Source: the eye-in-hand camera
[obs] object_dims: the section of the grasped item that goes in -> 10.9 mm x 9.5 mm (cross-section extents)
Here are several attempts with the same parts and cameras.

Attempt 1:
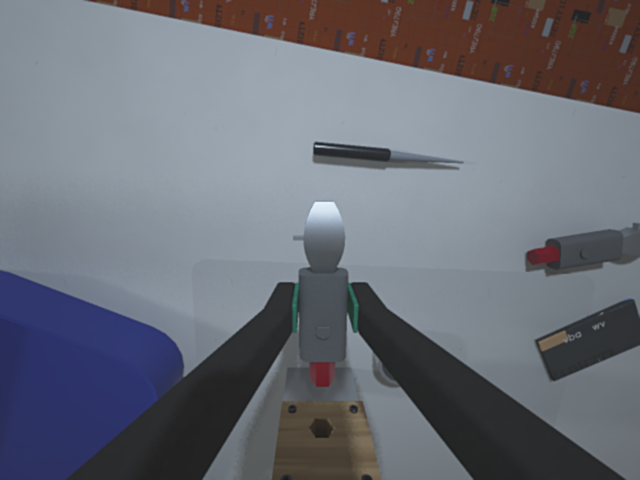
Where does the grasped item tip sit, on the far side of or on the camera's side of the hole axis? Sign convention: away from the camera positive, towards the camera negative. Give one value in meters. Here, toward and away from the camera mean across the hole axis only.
0.000
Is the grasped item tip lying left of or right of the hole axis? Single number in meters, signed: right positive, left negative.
0.000
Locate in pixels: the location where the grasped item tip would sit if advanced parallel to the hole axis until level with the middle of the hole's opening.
(321, 427)
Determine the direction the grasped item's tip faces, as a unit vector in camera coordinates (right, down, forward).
[0.00, 0.97, 0.23]

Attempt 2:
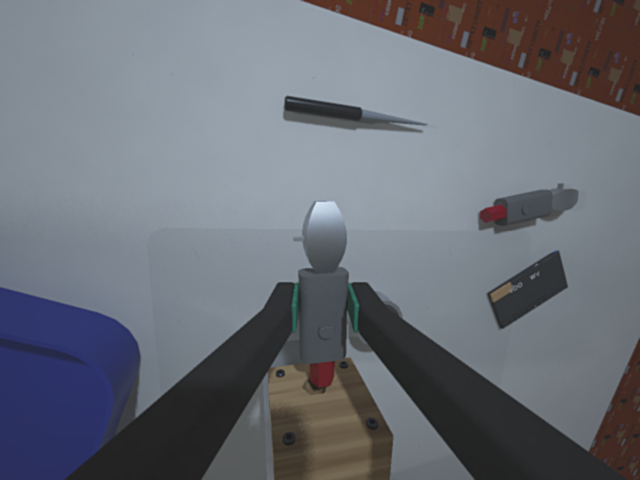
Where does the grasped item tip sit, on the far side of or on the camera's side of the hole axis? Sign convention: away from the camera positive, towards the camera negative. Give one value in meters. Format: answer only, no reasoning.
0.001
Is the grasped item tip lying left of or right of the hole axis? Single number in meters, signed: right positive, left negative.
0.003
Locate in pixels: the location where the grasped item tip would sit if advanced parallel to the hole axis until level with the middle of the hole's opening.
(322, 383)
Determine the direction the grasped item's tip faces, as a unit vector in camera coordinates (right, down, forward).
[0.00, 0.97, 0.23]

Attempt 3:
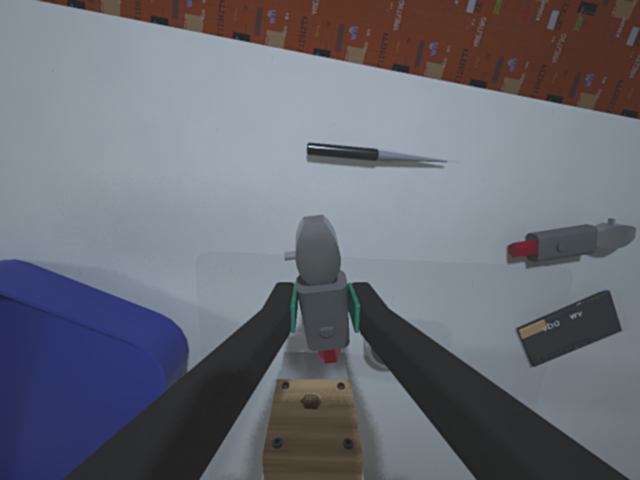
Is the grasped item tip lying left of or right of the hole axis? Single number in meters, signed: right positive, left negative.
0.009
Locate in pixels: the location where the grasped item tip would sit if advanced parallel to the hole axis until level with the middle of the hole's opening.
(329, 400)
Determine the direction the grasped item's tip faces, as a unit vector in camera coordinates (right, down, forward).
[0.11, 0.80, 0.58]

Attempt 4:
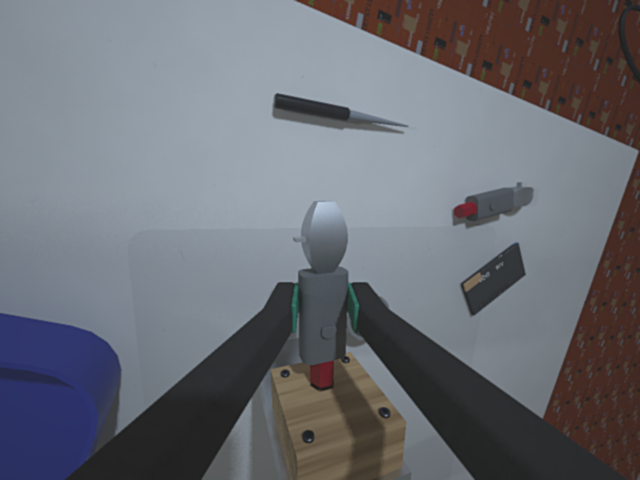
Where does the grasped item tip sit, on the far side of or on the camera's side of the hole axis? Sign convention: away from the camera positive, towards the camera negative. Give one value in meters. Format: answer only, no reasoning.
0.000
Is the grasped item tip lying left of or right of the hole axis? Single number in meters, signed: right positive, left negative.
0.000
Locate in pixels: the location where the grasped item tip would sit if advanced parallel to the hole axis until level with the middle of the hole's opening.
(322, 381)
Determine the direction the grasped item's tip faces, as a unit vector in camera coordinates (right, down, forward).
[0.00, 0.97, 0.23]

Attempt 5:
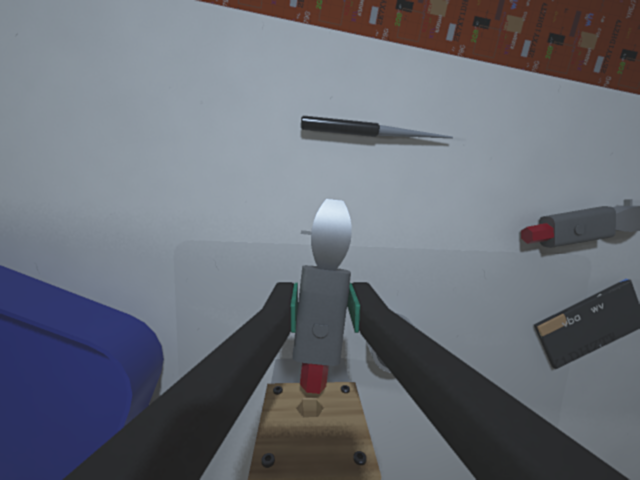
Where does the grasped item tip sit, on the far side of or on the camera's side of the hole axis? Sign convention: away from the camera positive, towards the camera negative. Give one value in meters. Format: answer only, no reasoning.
0.001
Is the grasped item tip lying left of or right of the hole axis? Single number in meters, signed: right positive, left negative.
0.001
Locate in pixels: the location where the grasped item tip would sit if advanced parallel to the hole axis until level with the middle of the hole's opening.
(312, 405)
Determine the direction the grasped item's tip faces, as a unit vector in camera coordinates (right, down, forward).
[-0.11, 0.99, 0.07]

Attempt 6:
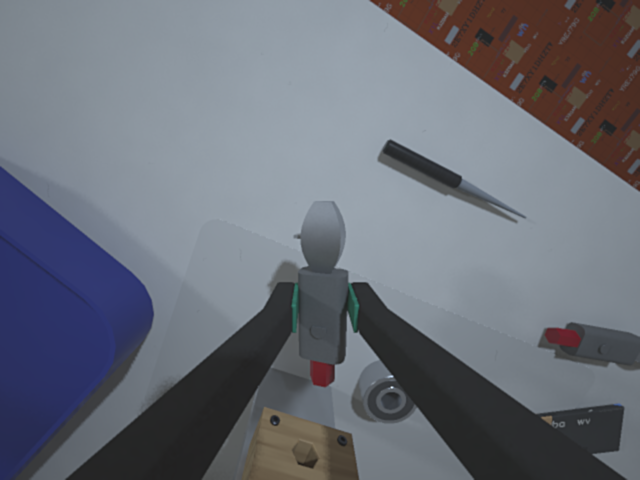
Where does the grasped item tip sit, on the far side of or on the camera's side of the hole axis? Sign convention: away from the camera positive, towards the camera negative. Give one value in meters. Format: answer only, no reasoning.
0.016
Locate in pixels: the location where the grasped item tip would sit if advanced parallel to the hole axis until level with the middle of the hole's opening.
(306, 415)
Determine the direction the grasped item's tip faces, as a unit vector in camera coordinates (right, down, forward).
[0.00, 0.97, 0.23]
